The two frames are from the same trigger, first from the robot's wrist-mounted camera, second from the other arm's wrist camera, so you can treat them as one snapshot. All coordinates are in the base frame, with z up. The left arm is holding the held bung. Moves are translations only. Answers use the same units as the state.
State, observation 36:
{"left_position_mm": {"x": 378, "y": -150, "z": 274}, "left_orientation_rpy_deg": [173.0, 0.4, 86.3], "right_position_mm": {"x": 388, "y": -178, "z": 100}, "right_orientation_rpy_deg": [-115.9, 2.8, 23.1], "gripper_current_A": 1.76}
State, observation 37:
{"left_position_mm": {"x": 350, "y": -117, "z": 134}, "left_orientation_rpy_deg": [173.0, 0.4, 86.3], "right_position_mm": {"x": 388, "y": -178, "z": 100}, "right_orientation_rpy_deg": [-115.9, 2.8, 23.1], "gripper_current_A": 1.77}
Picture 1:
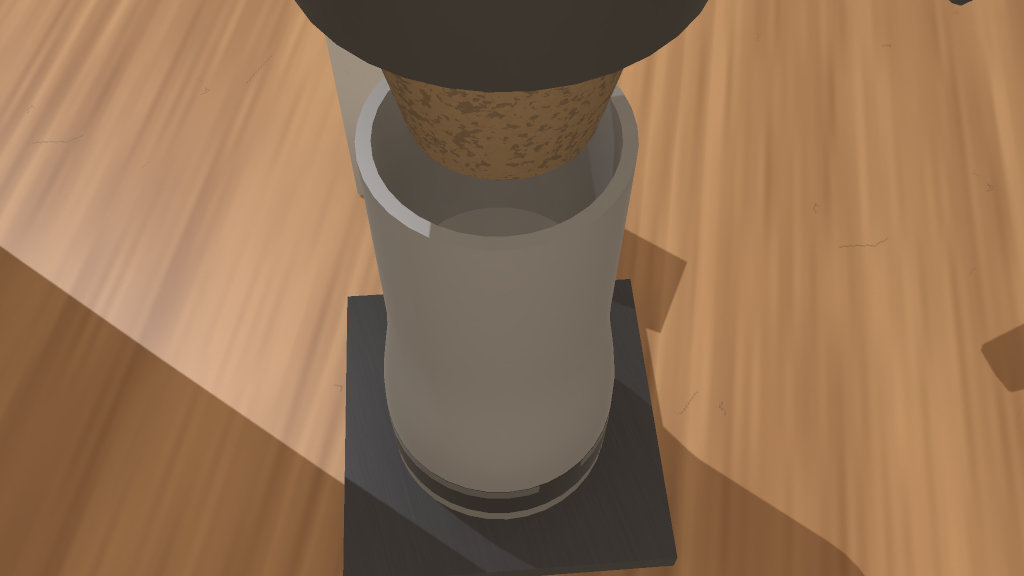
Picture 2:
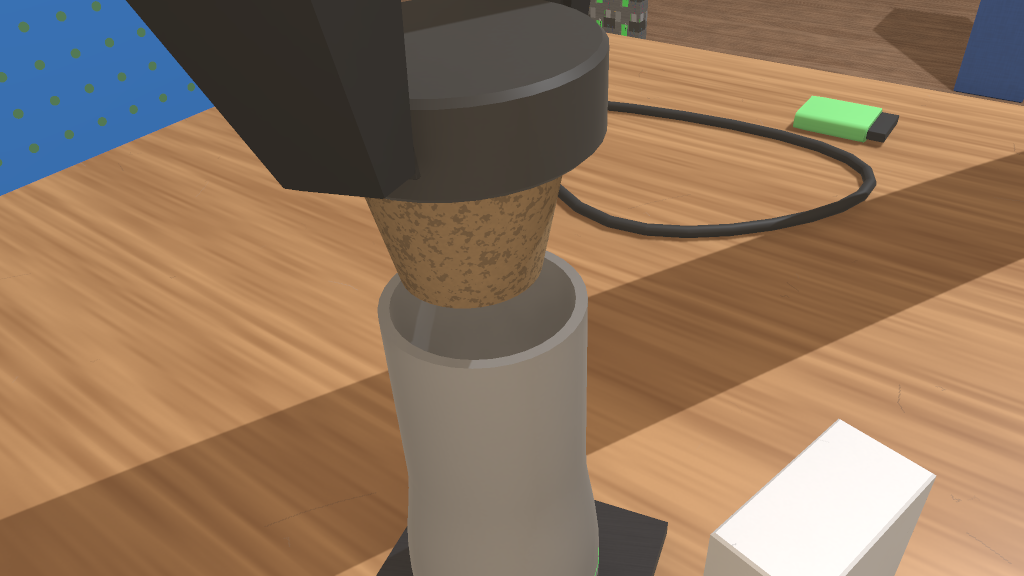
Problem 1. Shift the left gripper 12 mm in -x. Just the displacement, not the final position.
{"x": -12, "y": 0, "z": 0}
